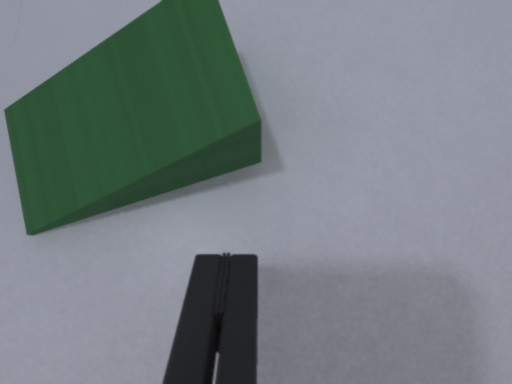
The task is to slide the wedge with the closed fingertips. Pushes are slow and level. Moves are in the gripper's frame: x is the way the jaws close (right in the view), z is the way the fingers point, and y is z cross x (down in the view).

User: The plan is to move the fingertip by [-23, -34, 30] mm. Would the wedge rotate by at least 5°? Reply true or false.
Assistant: false

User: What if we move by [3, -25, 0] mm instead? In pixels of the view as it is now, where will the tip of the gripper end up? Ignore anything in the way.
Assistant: [234, 199]

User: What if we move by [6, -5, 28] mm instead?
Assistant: [249, 207]
